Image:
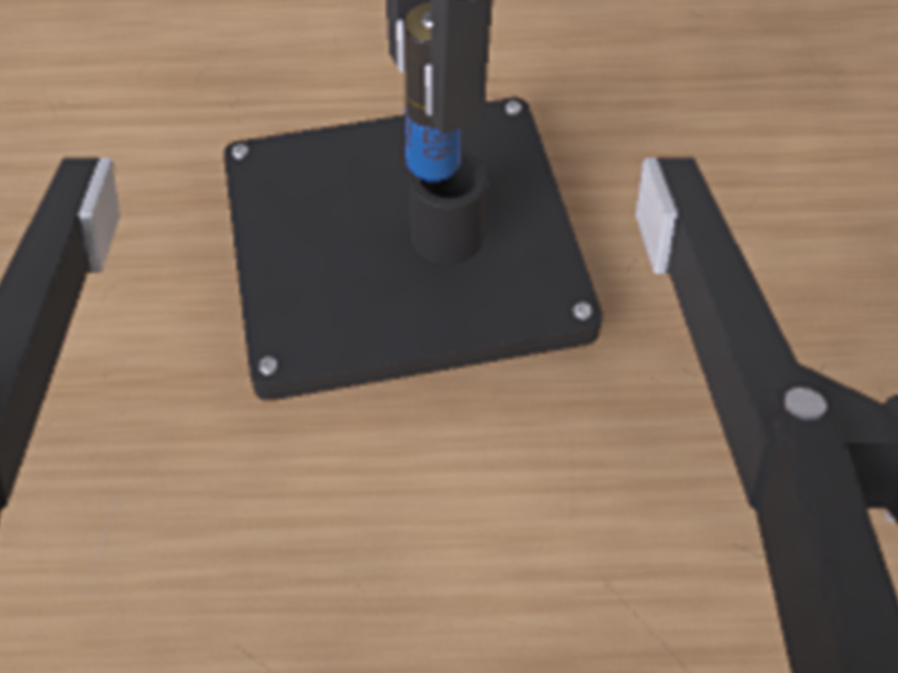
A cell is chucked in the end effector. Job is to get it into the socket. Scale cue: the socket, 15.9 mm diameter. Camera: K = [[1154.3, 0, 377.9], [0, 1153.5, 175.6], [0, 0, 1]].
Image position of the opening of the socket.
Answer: (448,176)

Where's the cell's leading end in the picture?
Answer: (433,159)

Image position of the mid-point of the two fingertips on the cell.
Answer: (435,85)

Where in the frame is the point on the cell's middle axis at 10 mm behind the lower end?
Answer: (433,135)

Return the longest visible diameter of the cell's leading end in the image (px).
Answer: 54 px

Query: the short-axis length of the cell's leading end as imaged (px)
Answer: 41 px

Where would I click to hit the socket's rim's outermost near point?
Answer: (448,199)

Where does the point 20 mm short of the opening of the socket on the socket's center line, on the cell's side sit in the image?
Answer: (449,127)

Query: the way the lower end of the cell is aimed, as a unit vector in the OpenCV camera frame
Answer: [0.04, 0.63, 0.78]

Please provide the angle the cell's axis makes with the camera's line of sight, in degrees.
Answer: 40°

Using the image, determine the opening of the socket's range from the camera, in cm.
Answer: 31.5 cm

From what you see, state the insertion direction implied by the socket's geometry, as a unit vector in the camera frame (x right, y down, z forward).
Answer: [0.04, 0.63, 0.78]

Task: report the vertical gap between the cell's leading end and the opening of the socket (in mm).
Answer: 9 mm

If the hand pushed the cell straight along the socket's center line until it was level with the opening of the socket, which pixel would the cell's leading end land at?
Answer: (433,181)

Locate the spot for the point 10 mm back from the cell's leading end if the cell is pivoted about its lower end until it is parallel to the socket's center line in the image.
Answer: (433,135)

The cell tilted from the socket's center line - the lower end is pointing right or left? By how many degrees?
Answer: 0°

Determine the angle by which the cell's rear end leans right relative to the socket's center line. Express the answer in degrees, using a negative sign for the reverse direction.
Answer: 0

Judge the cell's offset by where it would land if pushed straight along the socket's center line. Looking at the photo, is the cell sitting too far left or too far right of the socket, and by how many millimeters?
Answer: Too far left, 4 mm

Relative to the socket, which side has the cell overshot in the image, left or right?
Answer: Left

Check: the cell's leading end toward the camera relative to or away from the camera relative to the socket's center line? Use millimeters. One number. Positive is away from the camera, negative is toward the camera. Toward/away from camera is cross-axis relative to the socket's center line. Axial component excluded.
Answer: -2
